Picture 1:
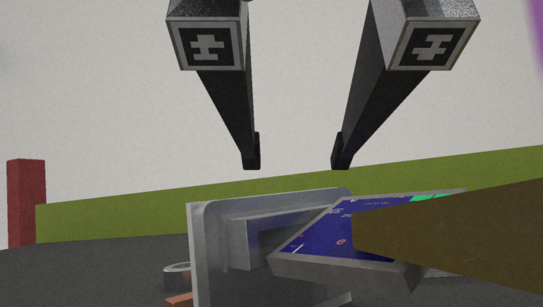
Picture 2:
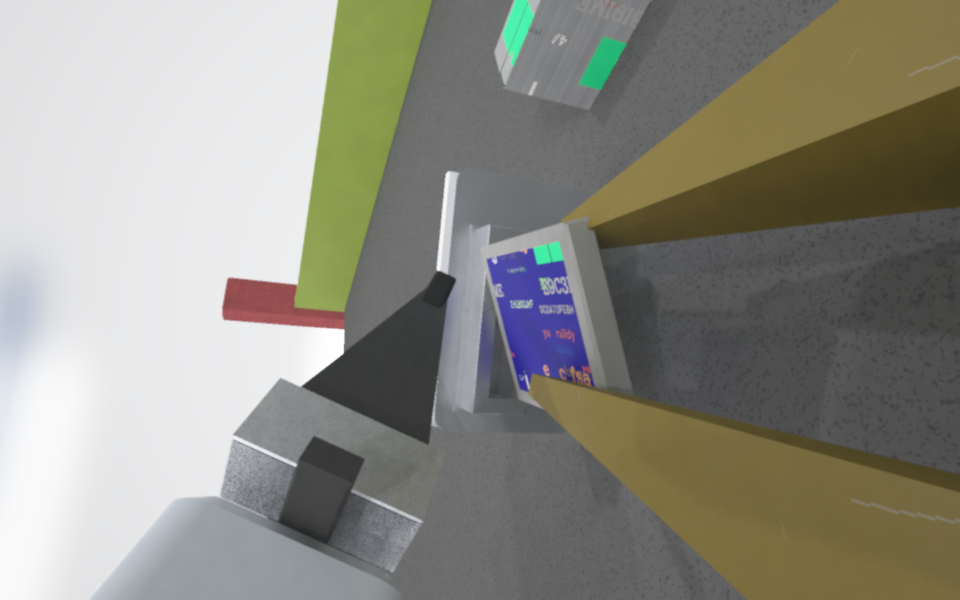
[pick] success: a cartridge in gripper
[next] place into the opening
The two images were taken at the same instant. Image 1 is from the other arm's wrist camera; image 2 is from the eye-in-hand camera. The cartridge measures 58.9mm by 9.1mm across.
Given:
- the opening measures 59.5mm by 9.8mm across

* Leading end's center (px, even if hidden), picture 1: (309, 232)
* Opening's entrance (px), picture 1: (306, 232)
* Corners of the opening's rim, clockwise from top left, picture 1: (257, 231), (344, 215), (346, 233), (259, 253)
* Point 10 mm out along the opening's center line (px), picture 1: (321, 232)
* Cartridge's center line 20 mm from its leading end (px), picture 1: (341, 232)
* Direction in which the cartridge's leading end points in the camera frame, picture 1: [-0.62, 0.15, 0.77]
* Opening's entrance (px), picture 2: (507, 320)
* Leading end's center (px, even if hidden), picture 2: (508, 321)
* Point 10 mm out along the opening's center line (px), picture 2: (517, 321)
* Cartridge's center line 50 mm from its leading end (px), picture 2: (575, 324)
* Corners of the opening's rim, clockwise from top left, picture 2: (502, 242), (525, 245), (512, 399), (488, 398)
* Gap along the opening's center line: 2.4 mm
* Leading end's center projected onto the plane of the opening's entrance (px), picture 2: (506, 320)
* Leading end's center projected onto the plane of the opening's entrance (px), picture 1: (306, 231)
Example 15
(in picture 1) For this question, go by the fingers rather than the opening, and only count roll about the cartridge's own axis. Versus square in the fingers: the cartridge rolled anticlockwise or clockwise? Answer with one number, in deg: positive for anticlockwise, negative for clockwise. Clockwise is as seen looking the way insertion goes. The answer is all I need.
27.5
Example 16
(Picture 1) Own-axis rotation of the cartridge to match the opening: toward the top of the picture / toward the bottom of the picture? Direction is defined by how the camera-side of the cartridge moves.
Up
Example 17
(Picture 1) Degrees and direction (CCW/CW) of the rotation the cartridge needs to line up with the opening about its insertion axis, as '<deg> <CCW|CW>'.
21.1 CW
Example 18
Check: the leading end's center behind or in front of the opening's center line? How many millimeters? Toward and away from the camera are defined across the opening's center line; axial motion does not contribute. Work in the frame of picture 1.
In front, 0.1 mm
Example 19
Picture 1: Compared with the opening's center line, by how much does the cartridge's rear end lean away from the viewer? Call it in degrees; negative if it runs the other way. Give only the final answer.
-0.1
